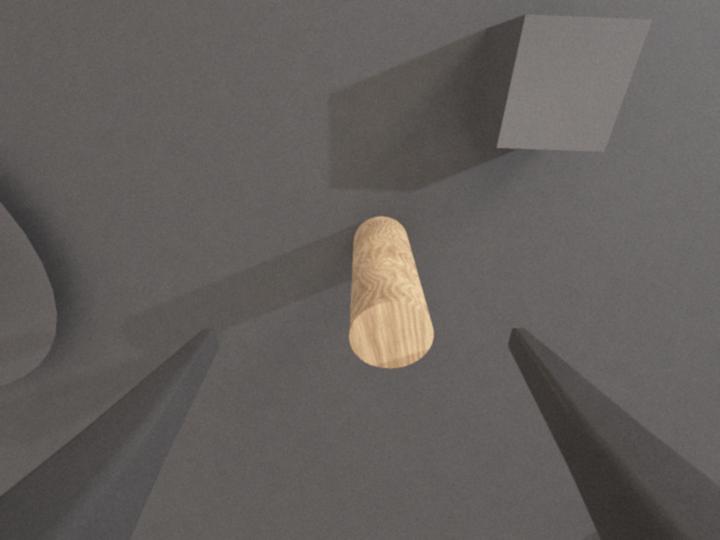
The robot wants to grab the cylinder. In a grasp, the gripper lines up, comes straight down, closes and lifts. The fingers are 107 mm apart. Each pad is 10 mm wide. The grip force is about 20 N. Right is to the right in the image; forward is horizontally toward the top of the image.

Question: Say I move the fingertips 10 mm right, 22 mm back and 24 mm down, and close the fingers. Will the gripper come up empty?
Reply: Yes.
